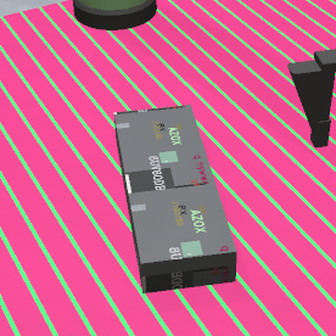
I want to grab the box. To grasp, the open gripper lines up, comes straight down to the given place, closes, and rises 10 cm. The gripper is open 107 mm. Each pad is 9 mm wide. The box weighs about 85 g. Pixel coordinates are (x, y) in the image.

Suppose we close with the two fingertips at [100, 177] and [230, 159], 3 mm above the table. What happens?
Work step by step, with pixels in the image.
Way in: clear.
The fingers overlap it by 26 mm from their tips.
Width at the pads: 65 mm
Once gripped, the pads press on it head-on.
Weight: about 85 g
Center of mass: [169, 189], 41 mm horizontally from the middle of where it's gripped
The pads can hold that.
Answer: It's held firmly, and lifts cleanly.
